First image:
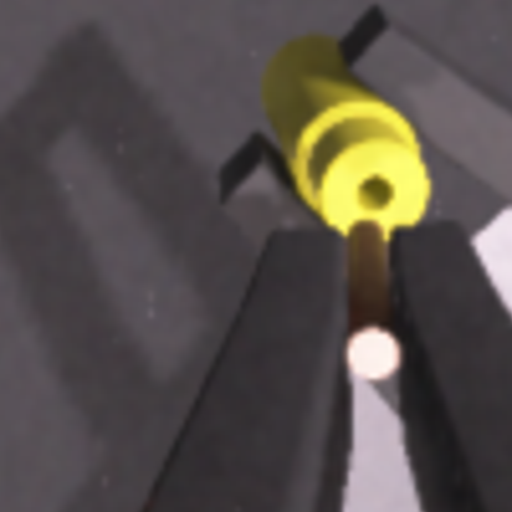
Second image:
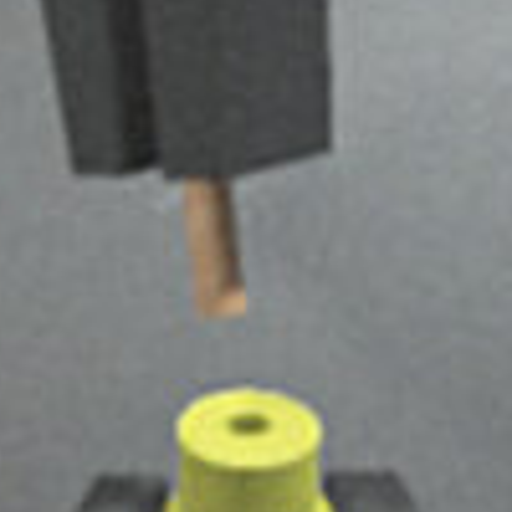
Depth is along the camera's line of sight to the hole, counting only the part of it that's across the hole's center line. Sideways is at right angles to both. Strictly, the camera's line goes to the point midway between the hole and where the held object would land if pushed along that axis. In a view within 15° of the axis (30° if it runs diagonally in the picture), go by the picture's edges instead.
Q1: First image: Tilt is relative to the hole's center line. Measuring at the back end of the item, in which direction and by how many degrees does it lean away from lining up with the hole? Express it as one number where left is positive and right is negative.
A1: +9°
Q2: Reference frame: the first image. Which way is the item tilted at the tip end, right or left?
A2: Right
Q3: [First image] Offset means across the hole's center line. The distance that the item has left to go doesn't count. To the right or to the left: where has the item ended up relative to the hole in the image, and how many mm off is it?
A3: To the left, 3.5 mm
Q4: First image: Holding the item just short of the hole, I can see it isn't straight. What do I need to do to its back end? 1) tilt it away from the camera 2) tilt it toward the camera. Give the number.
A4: 1
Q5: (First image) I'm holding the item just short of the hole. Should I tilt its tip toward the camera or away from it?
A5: Toward the camera.
